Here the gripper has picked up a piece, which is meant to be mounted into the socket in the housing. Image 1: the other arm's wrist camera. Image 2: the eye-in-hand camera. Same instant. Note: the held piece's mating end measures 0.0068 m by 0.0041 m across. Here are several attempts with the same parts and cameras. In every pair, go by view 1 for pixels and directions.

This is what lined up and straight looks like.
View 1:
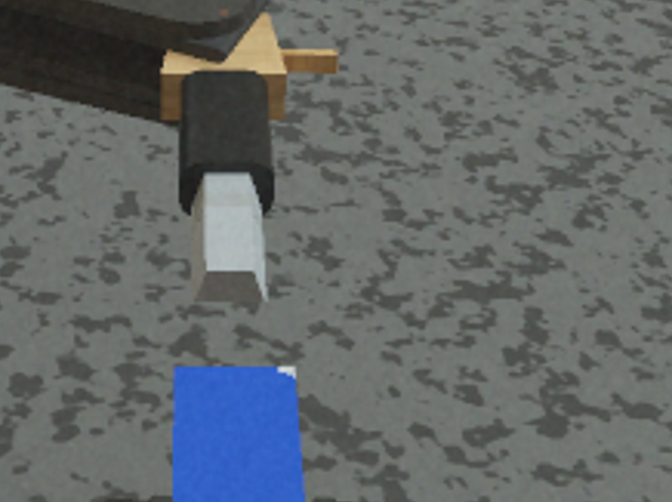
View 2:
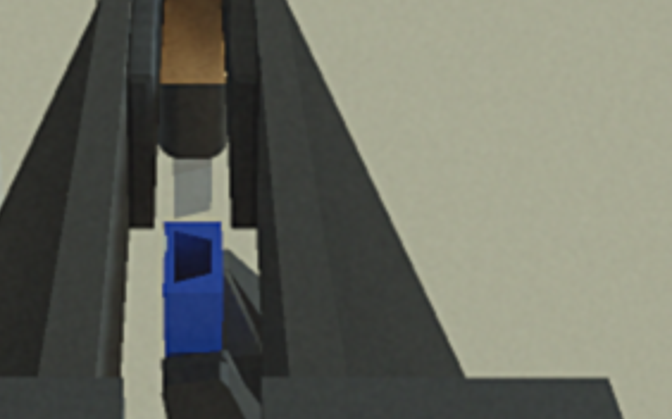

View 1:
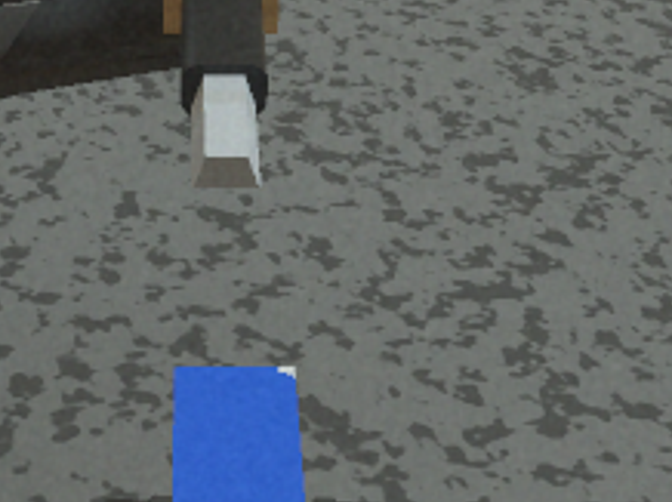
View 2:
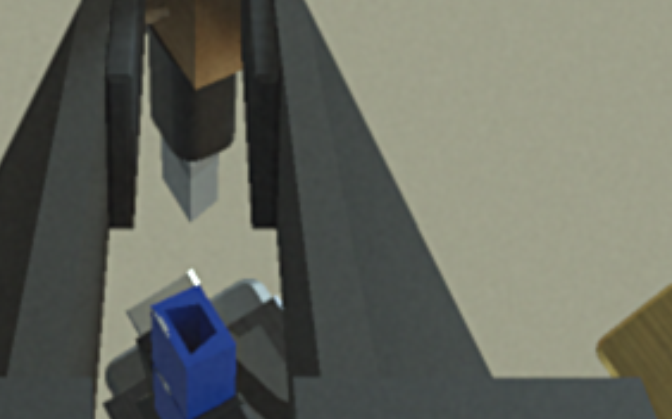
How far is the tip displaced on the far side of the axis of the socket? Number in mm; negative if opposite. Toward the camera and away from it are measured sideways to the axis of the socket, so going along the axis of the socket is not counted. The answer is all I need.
-0.1

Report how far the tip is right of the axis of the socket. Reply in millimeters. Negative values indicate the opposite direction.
0.1
